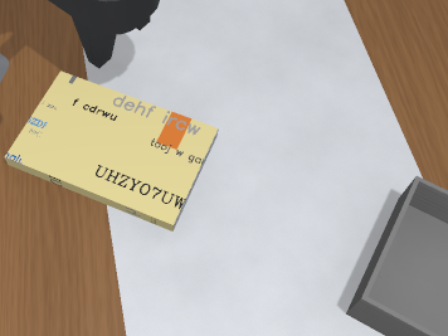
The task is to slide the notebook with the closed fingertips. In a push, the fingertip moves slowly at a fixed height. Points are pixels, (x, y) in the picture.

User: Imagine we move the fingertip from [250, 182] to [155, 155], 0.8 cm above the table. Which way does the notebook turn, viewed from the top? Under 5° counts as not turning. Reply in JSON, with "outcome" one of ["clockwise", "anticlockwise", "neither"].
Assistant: {"outcome": "neither"}
